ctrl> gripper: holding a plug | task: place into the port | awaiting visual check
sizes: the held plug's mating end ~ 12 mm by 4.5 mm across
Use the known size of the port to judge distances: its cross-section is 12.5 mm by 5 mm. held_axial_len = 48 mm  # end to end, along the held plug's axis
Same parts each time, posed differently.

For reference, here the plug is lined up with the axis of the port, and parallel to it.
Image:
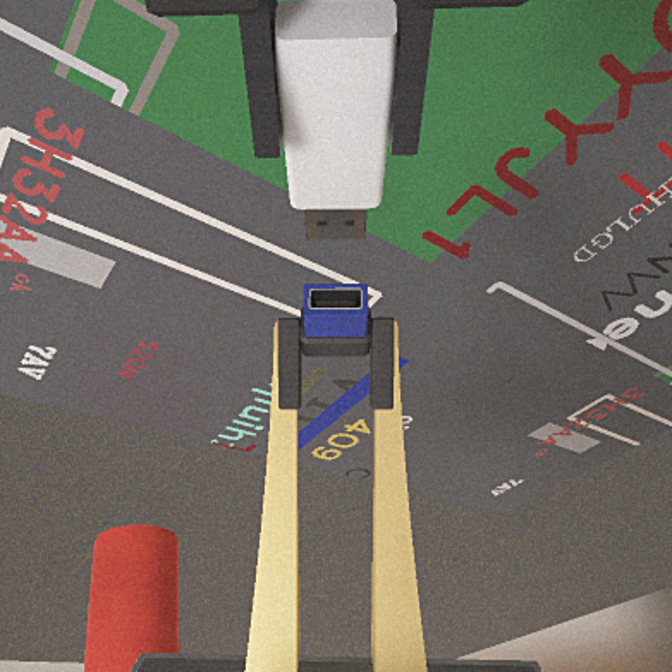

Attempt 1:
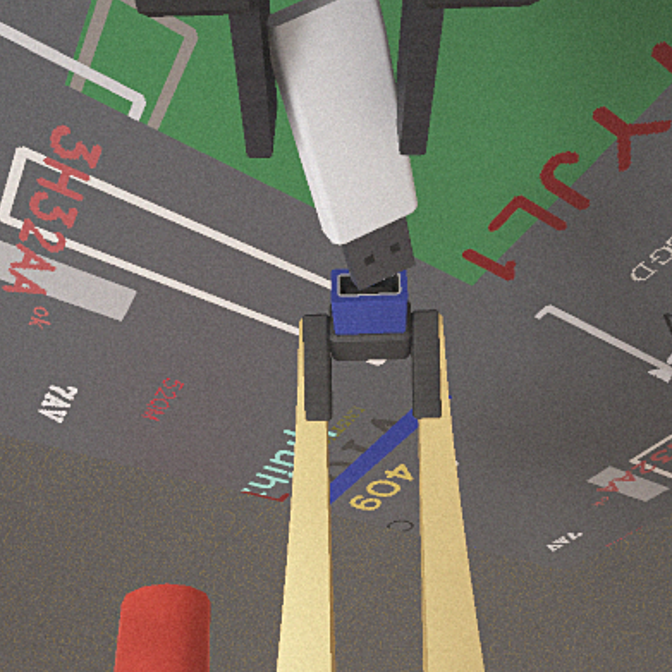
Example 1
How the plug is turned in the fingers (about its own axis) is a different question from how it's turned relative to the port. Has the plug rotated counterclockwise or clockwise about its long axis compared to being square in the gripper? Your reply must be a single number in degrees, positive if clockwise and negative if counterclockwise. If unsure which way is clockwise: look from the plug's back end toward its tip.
-22
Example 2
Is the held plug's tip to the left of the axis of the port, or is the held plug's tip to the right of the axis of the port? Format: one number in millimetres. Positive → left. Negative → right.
-3
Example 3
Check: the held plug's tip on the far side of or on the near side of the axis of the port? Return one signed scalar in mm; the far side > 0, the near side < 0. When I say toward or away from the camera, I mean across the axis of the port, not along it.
-5
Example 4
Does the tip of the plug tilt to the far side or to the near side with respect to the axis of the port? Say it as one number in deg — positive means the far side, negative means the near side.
-17
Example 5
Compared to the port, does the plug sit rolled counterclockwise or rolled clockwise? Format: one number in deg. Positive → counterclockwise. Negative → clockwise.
25
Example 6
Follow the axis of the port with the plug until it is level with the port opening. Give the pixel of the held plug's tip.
[383, 301]

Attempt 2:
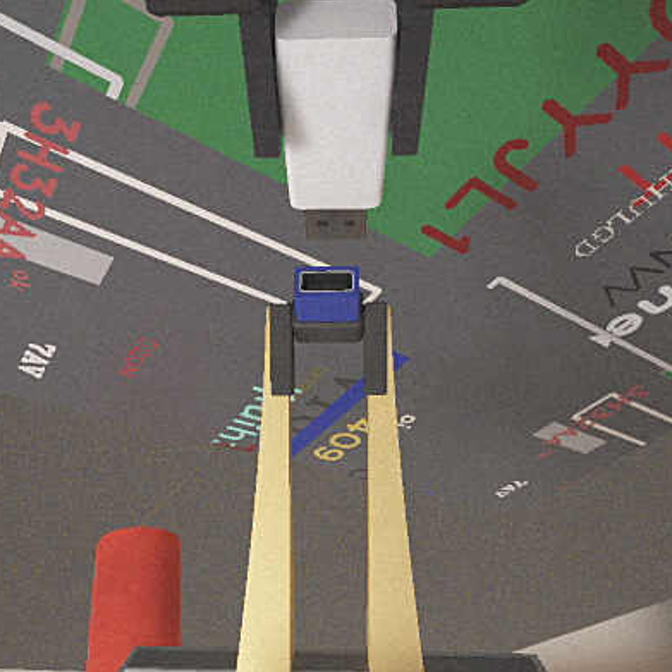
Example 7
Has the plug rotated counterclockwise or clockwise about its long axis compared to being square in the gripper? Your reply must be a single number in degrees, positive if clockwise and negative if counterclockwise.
0
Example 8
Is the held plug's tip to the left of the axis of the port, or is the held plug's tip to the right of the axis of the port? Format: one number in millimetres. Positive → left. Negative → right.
-2
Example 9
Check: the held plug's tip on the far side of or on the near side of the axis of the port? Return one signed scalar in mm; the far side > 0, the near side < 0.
-4
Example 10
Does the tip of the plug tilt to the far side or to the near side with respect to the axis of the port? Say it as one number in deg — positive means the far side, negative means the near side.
1
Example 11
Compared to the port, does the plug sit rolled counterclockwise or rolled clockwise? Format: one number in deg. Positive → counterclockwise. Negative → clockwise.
0
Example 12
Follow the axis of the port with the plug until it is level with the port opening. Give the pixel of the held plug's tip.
[337, 293]

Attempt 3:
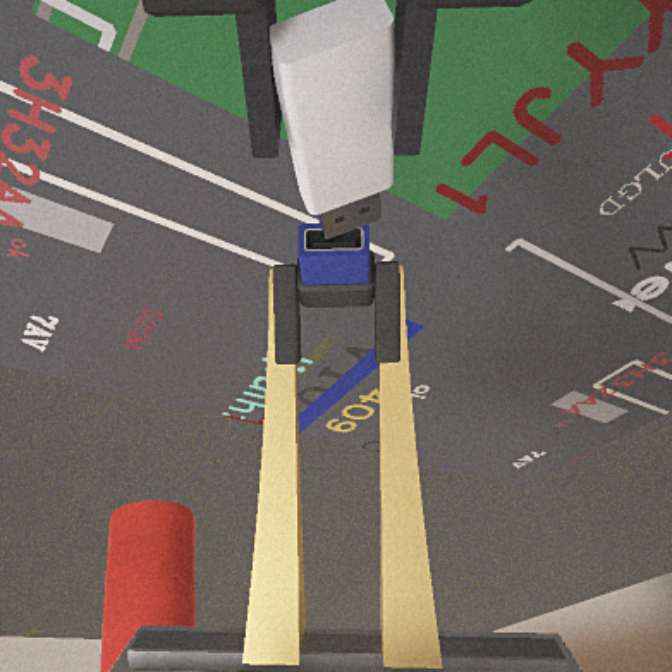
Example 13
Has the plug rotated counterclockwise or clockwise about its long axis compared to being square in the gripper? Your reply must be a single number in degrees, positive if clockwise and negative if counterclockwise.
-20
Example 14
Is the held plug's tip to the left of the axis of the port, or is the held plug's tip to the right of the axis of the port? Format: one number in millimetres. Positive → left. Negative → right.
-4
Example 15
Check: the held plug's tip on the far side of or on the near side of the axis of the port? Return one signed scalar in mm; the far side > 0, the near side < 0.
-3
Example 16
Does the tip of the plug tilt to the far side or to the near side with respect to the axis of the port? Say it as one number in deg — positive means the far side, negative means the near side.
2
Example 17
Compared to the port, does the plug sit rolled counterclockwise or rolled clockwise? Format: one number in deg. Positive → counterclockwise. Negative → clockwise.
20
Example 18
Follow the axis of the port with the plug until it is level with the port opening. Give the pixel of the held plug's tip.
[350, 251]

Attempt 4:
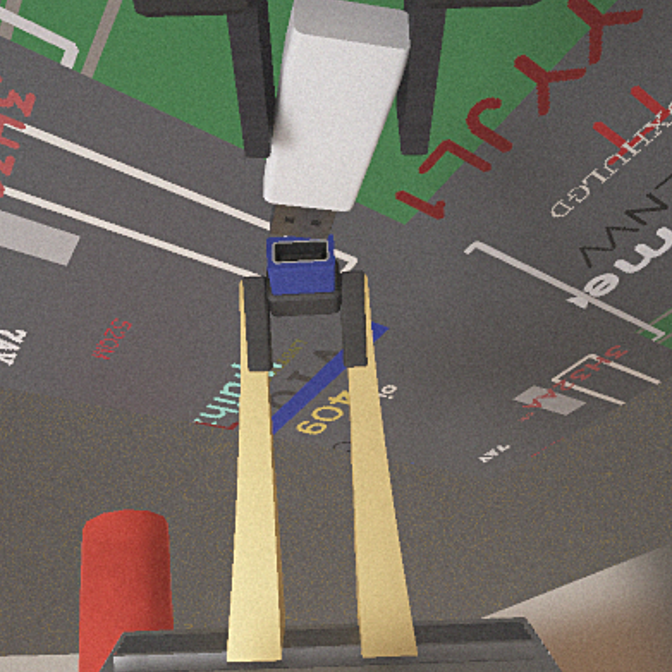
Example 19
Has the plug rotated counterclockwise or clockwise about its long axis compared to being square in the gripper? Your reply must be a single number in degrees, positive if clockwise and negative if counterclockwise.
0
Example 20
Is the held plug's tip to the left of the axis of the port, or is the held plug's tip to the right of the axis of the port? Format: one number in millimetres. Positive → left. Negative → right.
0
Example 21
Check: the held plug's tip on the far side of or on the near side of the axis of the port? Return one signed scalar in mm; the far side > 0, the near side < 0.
-6
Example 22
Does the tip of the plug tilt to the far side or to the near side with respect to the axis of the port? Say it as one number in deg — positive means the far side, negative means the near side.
0
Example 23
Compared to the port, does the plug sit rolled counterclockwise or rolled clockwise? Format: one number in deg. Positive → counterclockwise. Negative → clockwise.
-3
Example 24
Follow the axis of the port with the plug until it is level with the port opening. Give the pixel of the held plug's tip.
[303, 274]

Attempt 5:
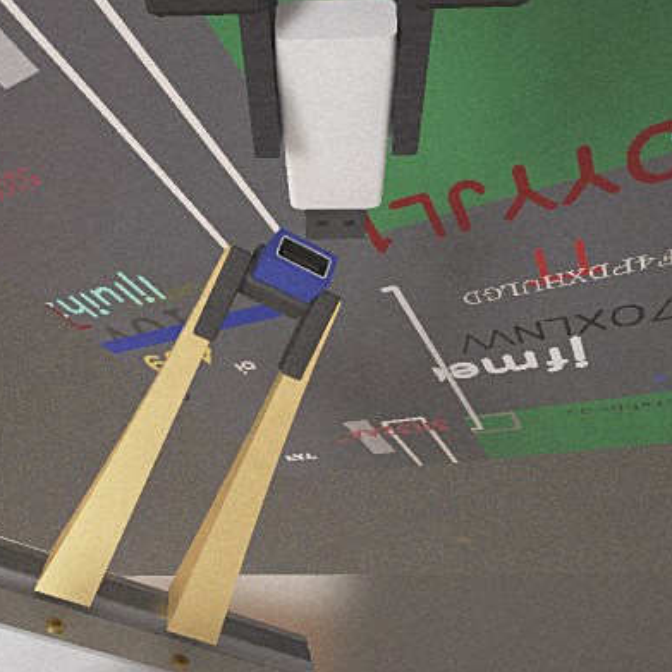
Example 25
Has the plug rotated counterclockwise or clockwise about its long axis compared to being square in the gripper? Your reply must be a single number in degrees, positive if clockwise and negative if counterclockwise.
0
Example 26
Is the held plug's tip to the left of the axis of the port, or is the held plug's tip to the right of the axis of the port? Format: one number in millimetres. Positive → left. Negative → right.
1
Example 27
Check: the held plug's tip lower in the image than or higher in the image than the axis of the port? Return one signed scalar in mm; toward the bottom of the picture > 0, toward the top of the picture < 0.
3
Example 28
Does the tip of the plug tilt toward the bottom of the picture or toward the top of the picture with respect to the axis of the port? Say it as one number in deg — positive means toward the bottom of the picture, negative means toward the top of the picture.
10
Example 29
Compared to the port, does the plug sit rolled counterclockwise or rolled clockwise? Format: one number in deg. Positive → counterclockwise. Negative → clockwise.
17
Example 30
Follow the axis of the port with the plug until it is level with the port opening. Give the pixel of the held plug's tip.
[299, 266]
